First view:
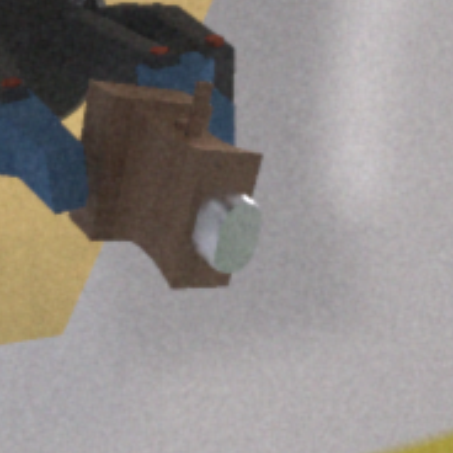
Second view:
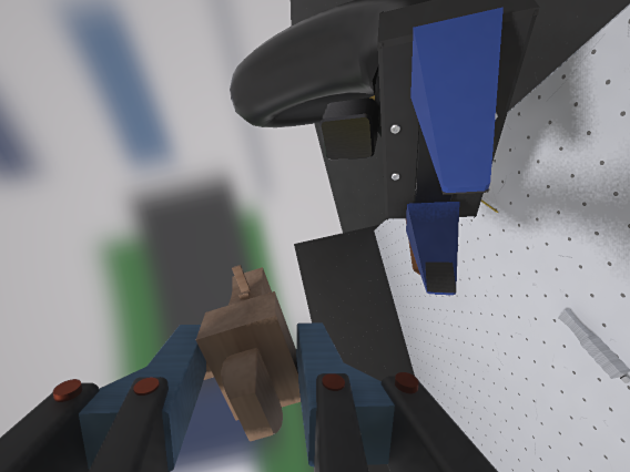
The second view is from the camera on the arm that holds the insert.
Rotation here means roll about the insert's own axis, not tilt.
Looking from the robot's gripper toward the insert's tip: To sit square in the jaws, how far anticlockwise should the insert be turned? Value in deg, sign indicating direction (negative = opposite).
-18
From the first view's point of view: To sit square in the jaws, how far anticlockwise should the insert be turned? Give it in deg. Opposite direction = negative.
18
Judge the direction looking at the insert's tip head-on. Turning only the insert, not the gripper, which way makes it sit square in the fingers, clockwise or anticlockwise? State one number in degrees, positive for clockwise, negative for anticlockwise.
-18
